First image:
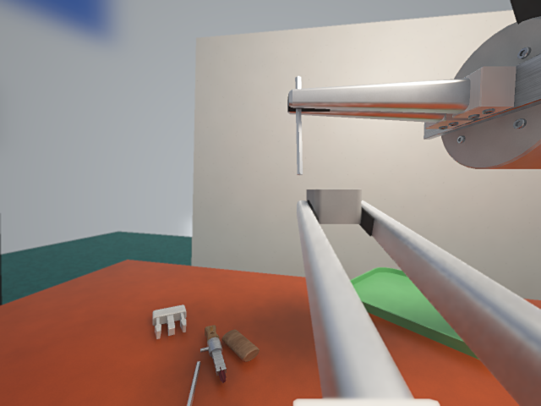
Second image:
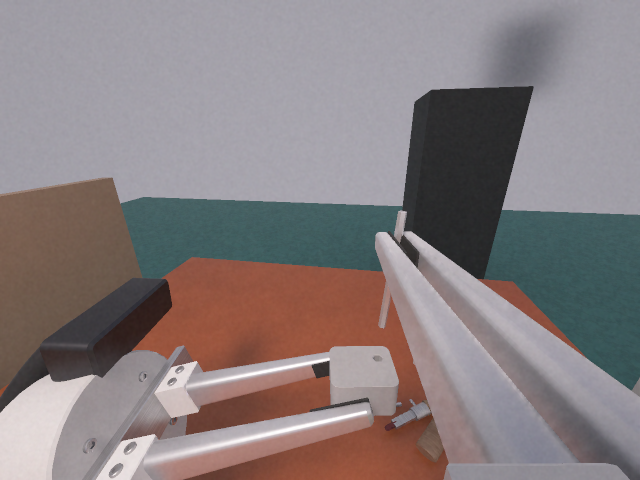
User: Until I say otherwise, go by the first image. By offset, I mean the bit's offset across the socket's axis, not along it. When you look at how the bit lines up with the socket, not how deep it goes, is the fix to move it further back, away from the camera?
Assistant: No
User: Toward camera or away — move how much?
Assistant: 1.6 mm toward the camera.
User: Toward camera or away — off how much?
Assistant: 1.6 mm away from the camera.
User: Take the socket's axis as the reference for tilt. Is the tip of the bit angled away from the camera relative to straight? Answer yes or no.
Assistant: no
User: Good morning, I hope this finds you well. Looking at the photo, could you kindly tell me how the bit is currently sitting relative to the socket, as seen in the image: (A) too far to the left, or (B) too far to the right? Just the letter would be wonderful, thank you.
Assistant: A
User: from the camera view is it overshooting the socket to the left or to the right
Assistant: to the left
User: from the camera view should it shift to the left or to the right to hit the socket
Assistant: to the right
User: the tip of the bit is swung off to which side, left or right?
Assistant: right
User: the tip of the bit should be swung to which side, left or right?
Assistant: left
